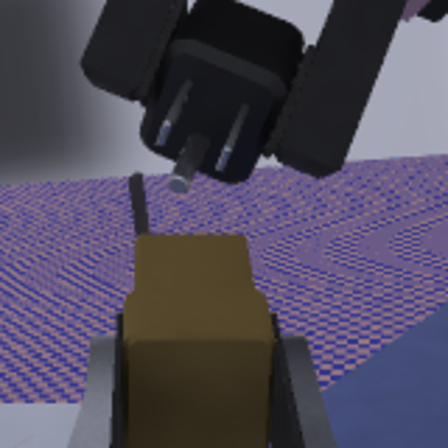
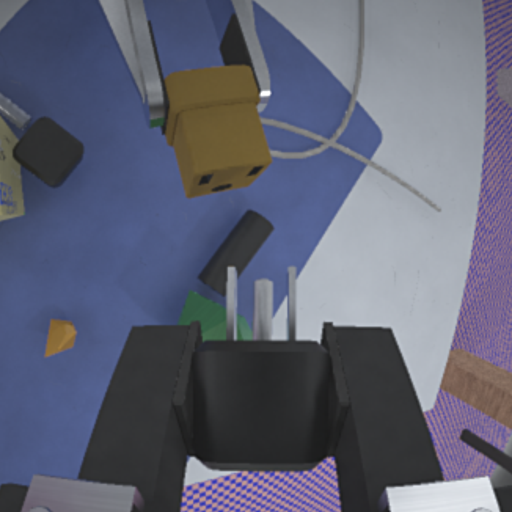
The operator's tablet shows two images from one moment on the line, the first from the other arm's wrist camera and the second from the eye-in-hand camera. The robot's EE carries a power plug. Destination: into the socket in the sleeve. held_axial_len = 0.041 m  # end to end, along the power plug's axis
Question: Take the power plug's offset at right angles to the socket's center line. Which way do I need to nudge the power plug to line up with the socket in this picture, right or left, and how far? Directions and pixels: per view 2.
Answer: Left, 2.6 mm

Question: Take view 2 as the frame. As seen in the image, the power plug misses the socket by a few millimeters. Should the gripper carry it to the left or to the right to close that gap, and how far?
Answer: To the left, 2.6 mm

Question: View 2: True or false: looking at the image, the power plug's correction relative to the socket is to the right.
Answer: False

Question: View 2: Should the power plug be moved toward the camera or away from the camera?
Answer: away from the camera

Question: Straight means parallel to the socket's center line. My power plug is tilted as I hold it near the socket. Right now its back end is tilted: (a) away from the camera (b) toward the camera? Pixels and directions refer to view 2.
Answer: b

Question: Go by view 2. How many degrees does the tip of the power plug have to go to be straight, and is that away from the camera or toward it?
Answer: 15°, toward the camera

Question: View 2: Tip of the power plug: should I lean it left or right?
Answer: Left.

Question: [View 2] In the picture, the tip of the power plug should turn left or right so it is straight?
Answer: left

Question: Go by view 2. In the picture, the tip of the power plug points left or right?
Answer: right
